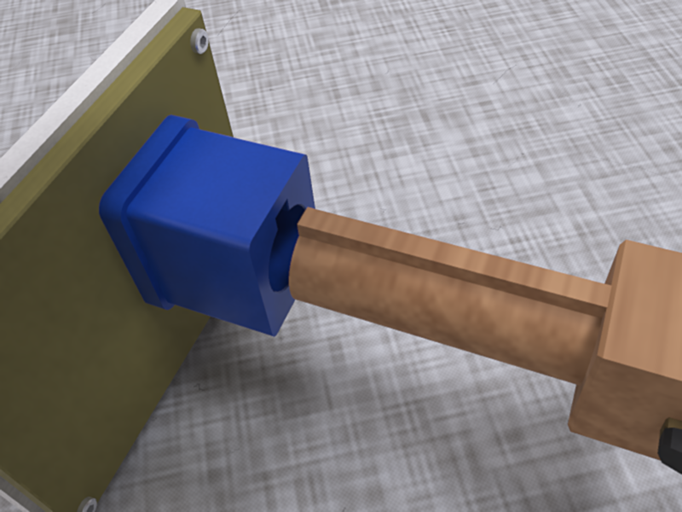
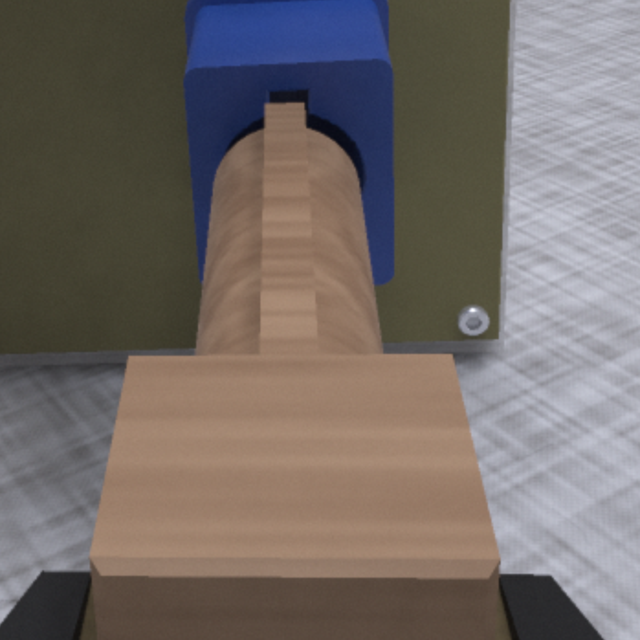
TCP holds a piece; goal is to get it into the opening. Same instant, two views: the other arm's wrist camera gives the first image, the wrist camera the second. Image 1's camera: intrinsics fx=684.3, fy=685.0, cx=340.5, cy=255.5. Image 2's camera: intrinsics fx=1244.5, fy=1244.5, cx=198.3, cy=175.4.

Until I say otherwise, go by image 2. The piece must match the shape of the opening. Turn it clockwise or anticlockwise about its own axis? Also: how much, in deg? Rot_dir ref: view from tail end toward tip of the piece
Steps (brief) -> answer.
Across its tip, its midline runs from (213, 194) to (359, 192)
Matched to the opening, that would run from (213, 196) to (359, 190)
So it's rolled about 2° clockwise
Answer: anticlockwise, 2°

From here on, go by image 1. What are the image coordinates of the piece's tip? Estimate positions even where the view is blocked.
(308, 256)

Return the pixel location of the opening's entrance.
(289, 248)

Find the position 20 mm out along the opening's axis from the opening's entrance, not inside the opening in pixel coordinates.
(363, 269)

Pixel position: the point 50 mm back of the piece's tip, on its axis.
(507, 312)

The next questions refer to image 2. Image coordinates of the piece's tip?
(286, 193)

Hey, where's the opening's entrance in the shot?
(292, 180)

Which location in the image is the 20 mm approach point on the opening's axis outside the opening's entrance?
(293, 238)

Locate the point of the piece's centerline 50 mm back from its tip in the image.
(289, 375)

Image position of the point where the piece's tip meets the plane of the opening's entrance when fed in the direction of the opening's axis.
(285, 177)

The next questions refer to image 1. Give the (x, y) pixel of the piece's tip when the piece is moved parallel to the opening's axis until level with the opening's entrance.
(287, 250)
